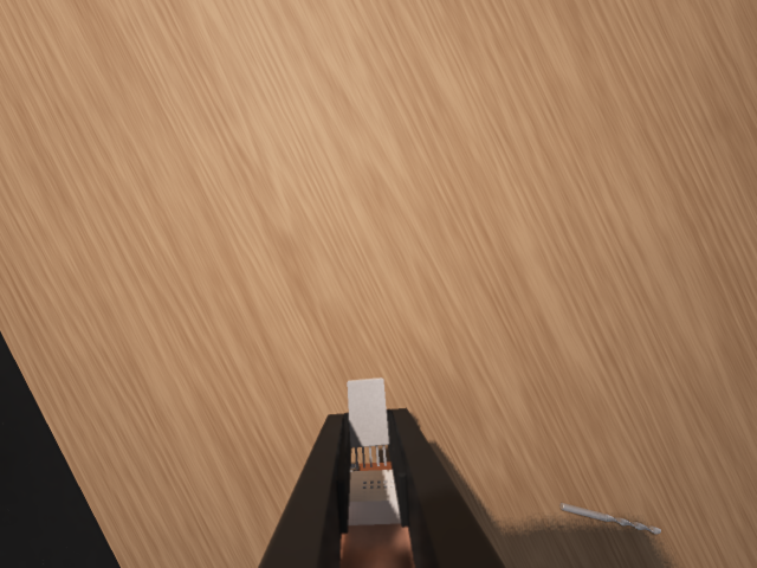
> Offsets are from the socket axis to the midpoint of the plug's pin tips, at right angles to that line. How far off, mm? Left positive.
2 mm
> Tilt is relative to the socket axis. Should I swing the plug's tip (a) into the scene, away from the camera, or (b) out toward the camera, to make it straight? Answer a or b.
a
